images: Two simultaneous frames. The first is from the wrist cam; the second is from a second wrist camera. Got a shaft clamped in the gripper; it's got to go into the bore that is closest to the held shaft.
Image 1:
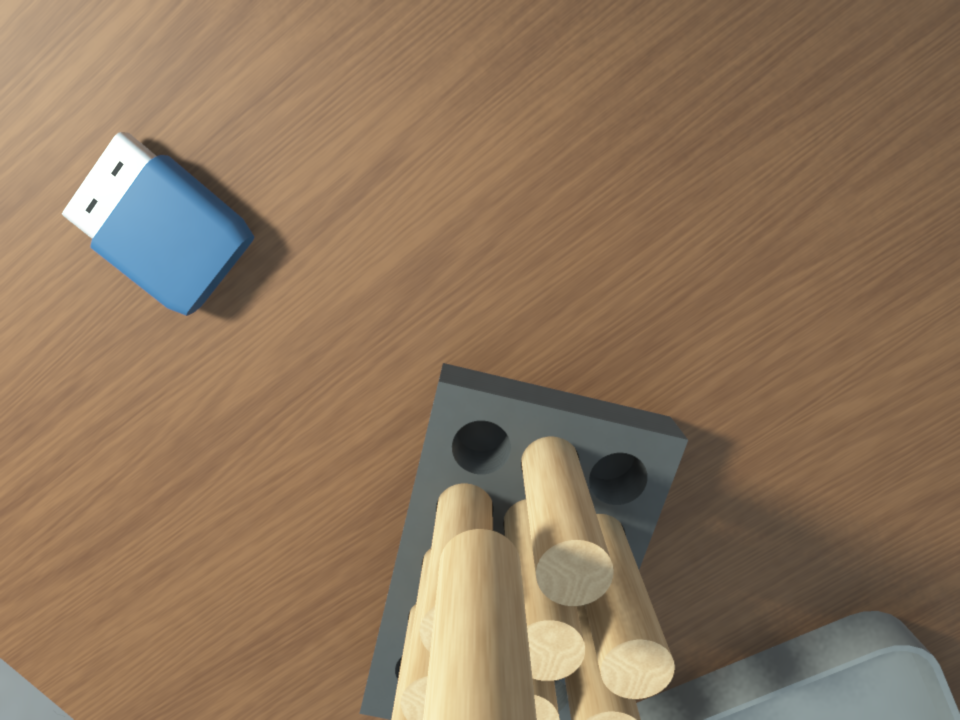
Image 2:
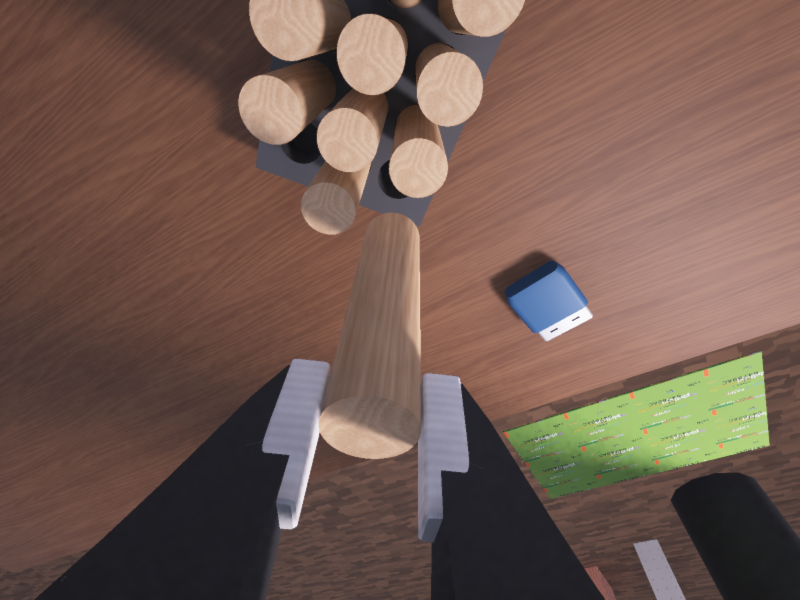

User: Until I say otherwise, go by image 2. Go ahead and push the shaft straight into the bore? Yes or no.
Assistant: Yes. It's lined up and straight, so guide it straight in.
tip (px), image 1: (480, 564)
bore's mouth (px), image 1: (481, 447)
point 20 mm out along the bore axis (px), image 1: (480, 477)
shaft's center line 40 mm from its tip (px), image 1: (480, 711)
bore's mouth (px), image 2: (398, 179)
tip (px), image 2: (392, 238)
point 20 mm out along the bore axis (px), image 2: (396, 194)
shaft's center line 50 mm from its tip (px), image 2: (380, 337)
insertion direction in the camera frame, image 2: [0.03, -0.58, 0.81]
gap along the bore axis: 61 mm
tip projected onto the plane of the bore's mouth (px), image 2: (397, 179)
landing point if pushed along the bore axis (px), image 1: (481, 447)
